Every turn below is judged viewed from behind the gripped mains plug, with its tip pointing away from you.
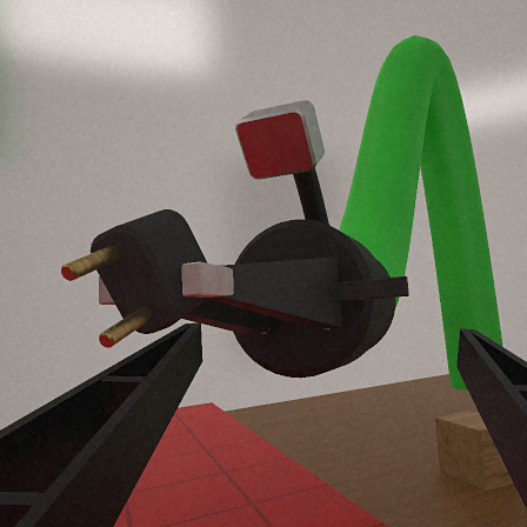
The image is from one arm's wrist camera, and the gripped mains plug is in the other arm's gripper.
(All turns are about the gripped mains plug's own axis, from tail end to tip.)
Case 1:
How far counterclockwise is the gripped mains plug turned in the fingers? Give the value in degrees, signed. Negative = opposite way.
-14.0
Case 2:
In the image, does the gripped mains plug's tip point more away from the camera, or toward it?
toward
